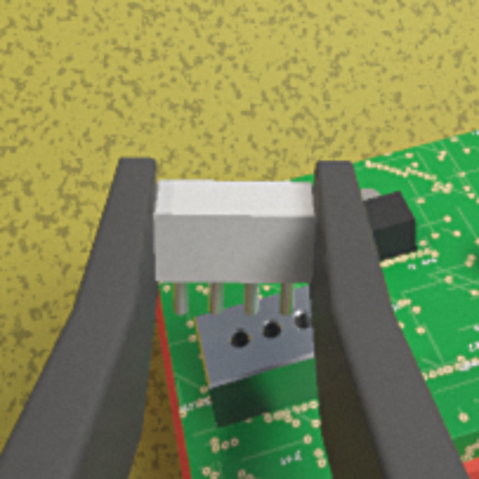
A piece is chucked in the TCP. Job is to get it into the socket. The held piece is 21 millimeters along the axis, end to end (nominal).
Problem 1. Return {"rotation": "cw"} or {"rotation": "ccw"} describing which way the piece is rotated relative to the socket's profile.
{"rotation": "cw"}
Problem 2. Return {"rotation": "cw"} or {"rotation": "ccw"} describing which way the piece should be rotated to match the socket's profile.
{"rotation": "ccw"}
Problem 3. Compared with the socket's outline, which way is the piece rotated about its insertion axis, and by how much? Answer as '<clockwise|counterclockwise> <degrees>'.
clockwise 13
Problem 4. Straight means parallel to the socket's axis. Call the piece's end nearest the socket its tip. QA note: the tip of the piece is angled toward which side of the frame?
Left
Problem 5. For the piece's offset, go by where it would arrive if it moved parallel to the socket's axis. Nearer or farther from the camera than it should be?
nearer
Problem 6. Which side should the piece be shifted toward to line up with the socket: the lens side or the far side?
the far side
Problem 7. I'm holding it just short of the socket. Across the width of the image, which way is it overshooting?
To the left.
